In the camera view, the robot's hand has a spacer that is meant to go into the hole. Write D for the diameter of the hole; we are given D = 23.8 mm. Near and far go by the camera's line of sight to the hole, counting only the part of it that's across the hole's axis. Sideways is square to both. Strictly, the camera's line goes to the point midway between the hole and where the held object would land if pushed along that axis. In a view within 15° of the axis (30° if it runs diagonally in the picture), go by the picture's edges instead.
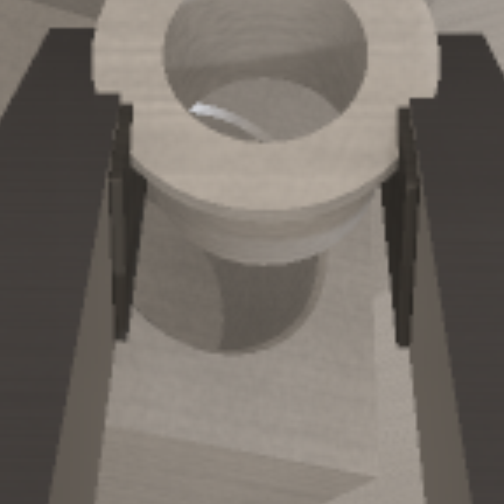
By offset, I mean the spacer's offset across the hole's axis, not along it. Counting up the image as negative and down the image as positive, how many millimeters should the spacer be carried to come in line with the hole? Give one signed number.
+2 mm

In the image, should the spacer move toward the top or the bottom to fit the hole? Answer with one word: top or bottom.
bottom

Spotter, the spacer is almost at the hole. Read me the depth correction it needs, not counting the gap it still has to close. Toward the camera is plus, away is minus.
+2 mm

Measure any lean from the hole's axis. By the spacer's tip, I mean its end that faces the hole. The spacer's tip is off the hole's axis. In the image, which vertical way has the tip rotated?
Down

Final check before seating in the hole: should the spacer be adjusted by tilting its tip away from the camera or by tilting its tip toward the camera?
It should be adjusted by tilting its tip 21° toward the camera.

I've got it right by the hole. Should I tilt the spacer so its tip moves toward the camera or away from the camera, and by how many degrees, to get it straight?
Tip toward the camera, 21°

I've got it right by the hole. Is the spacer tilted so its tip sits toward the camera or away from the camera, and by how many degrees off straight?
Tip away from the camera, 21°
